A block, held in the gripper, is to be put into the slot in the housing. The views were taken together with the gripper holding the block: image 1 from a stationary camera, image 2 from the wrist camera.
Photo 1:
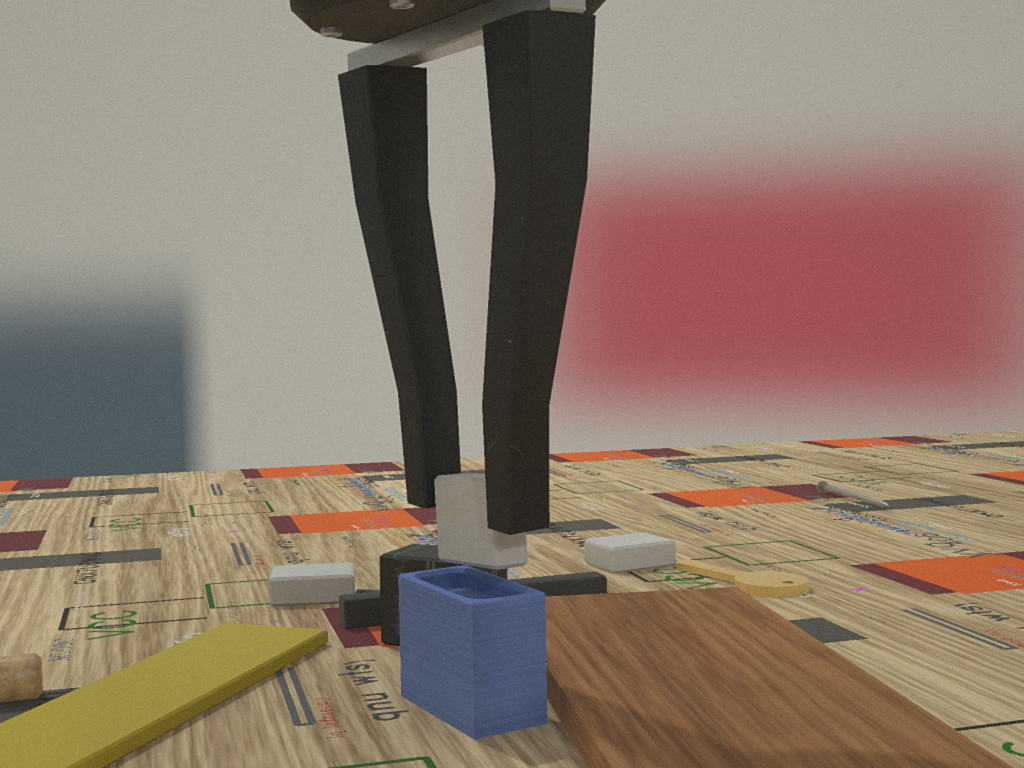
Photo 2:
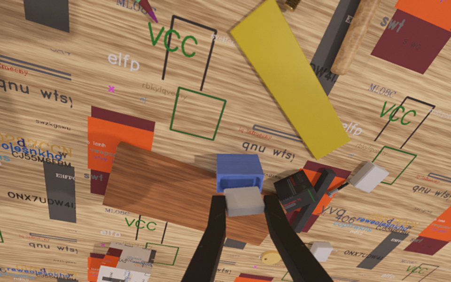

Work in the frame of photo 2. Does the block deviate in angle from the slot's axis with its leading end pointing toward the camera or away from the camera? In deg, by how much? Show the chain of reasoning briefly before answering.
Leading end at (240, 191)
20 mm back along its center line: (246, 211)
If it were straight, that would be at (243, 211)
The difference has a component of 0.4 px away from the camera
At about 1.0 px/mm, that's 0.4 / 1.0 = 0.4 mm
Its back end leans asin(0.4 / 20) = 1° that way, so its leading end points toward the camera
Answer: toward, 1°

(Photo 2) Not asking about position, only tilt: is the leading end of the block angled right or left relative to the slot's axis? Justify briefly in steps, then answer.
Leading end at (240, 191)
20 mm back along its center line: (246, 211)
If it were straight, that would be at (243, 211)
The difference has a component of 2.4 px right
At about 1.42 px/mm, that's 2.4 / 1.42 = 1.7 mm
Its back end leans asin(1.7 / 20) = 5° that way, so its leading end points left
Answer: left

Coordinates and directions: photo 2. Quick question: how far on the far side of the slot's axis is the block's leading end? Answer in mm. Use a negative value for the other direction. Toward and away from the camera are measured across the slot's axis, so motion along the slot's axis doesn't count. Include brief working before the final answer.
Photo 2: leading end at (240, 191), slot at (240, 184)
Photo 1: leading end at (482, 563), slot at (469, 582)
Let g be the gap along the axis, d the offset away from photo 2's camera, and s the offset to the right in photo 2
s ≈ -0.2 mm
In photo 2 it looks 5.5 mm out along the axis: 0.66 g + 0.75 d = 5.5
In photo 1 it looks 4.3 mm out along the axis: 0.98 g + 0.14 d + 0.17 s = 4.3
Solving: g = 3.9 mm, d = 3.9 mm
Answer: 3.9
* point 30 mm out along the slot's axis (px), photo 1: (466, 453)
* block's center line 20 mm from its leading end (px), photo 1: (477, 477)
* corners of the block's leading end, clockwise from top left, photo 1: (441, 561), (468, 557), (525, 565), (497, 569)
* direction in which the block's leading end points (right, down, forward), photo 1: [0.06, 1.00, -0.02]
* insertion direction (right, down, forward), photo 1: [0.02, 1.00, 0.06]
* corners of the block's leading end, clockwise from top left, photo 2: (224, 188), (256, 186), (256, 193), (224, 196)
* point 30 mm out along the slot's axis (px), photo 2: (244, 213)
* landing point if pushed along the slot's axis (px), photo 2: (240, 187)
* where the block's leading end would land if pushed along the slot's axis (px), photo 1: (482, 580)

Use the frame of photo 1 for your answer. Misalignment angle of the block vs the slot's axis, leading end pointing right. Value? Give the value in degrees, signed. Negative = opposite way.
2

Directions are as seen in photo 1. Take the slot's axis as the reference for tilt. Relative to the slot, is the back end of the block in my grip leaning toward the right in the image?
No
